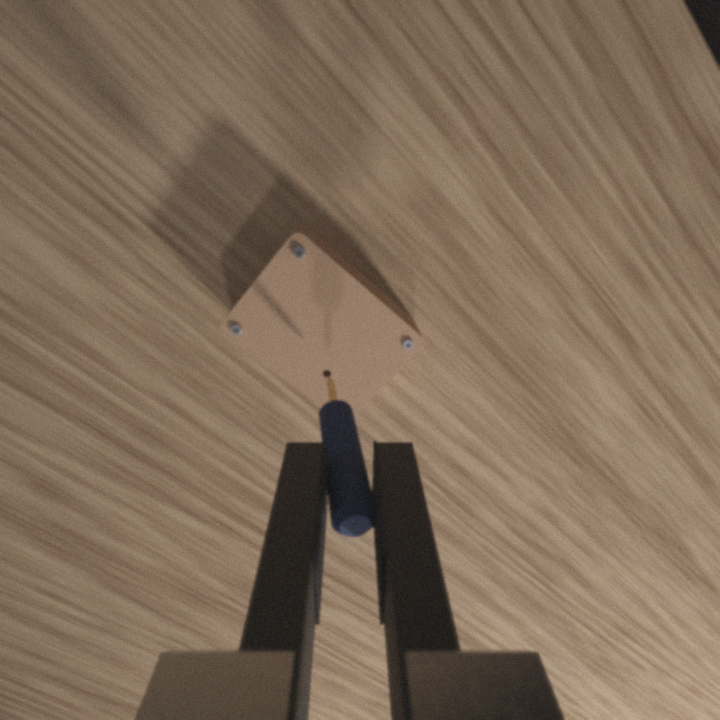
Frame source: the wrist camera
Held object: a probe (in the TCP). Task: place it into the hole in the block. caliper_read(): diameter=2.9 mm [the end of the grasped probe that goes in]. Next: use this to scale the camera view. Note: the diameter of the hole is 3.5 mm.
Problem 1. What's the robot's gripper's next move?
Swing the probe's back end 6° to the left and 4° nearer to the camera, pivoting on its tip. Shift the probe 1.0 mm to the left and 3.0 mm further from the camera. Then slide it straight in.
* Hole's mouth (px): x=326, y=373
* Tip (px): x=329, y=376
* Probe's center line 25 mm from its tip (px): x=336, y=415
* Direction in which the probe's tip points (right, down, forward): [-0.13, -0.49, 0.86]
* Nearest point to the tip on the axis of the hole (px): x=326, y=383
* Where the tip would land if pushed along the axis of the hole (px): x=329, y=367
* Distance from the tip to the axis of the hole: 3.1 mm
